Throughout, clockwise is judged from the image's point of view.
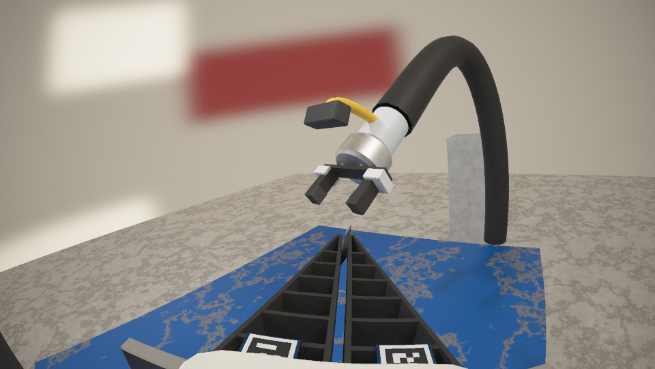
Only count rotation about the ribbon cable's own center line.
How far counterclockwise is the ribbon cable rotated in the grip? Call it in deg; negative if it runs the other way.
-28.7
